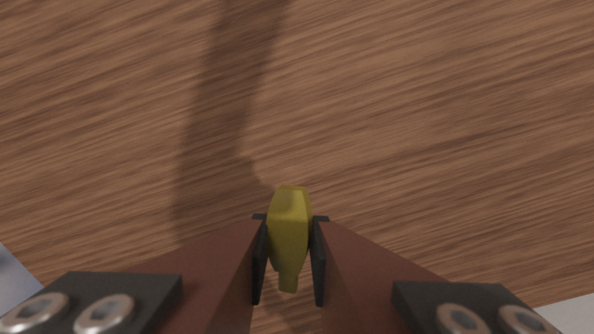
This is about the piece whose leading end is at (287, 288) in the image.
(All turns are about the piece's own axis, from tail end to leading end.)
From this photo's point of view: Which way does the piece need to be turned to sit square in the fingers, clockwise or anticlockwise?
Anticlockwise

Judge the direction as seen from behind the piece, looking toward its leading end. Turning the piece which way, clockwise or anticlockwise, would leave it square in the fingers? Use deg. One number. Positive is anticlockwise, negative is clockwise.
+14
